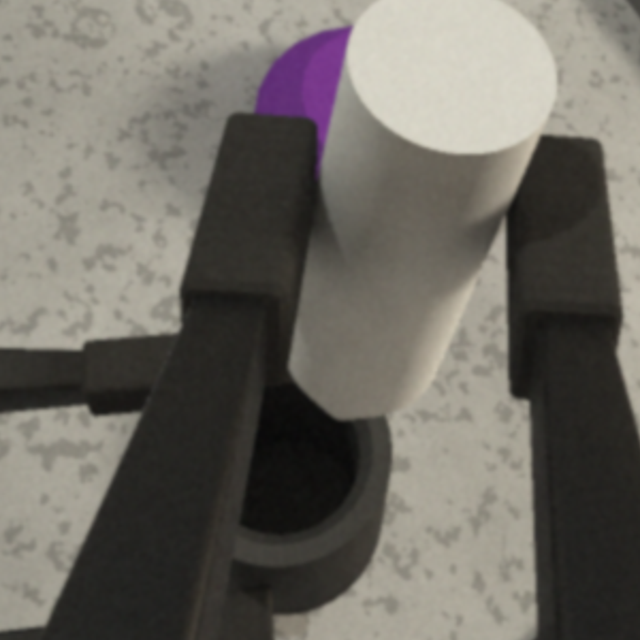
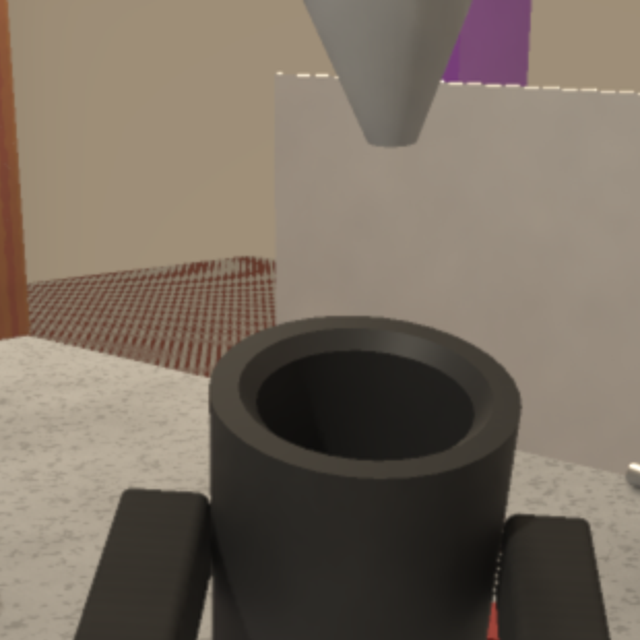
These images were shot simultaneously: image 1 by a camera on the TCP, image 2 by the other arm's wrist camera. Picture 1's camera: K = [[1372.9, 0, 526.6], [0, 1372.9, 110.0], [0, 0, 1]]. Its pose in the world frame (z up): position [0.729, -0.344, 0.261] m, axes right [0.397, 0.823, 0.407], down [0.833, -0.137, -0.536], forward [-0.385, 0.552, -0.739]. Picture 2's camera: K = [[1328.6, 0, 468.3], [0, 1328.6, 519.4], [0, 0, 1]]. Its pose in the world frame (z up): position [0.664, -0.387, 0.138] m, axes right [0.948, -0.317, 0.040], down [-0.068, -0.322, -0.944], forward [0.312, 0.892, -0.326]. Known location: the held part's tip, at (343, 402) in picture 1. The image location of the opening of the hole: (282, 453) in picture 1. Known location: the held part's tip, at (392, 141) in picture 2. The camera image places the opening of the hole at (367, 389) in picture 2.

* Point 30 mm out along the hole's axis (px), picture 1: (275, 364)
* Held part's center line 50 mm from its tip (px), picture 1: (434, 123)
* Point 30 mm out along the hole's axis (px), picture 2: (393, 5)
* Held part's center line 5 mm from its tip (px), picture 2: (390, 73)
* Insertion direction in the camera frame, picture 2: [-0.10, 0.80, 0.59]
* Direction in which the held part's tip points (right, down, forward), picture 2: [0.00, 0.88, 0.48]
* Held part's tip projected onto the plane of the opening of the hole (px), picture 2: (376, 350)
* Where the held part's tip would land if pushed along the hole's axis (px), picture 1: (341, 452)
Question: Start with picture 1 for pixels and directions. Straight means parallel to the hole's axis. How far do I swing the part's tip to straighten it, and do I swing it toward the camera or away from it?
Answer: 6°, away from the camera
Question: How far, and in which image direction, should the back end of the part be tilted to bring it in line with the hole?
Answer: 7° to the left
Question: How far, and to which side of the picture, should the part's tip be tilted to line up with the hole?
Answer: 7° to the right
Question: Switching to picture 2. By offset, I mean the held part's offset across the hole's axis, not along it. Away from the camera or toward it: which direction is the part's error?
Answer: Away from the camera.
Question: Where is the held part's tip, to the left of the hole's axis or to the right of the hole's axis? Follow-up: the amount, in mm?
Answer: Right, 1 mm
